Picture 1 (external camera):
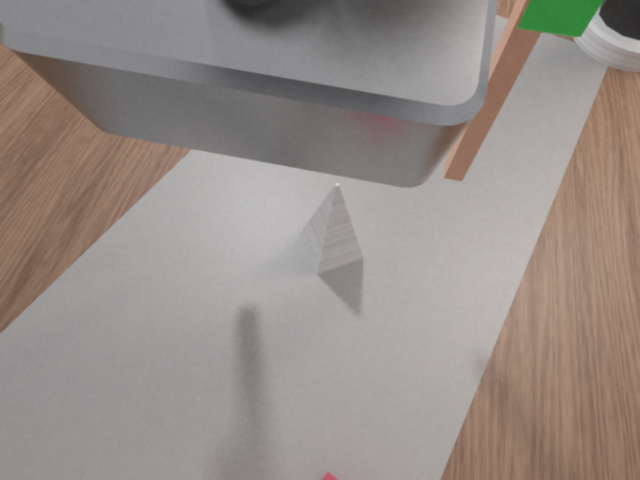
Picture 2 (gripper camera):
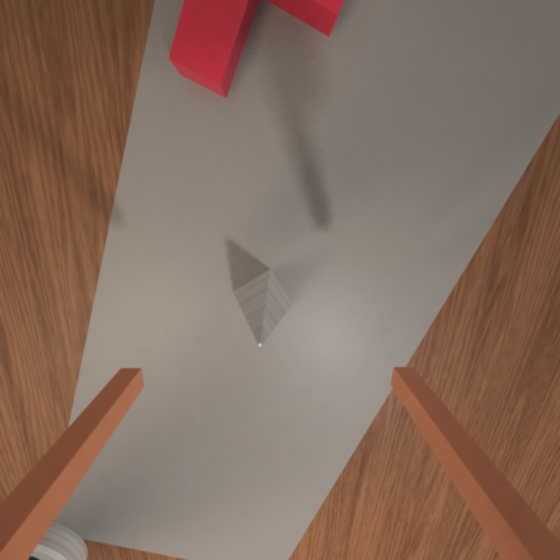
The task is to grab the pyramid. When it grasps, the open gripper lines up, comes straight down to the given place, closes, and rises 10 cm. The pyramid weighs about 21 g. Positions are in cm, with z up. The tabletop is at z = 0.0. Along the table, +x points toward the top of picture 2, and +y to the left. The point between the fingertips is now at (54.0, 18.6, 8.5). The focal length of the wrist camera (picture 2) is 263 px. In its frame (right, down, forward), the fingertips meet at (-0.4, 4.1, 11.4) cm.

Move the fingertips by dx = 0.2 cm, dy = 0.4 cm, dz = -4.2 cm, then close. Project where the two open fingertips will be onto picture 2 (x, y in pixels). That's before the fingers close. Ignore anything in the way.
(169, 325) and (353, 326)

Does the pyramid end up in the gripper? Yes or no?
Yes
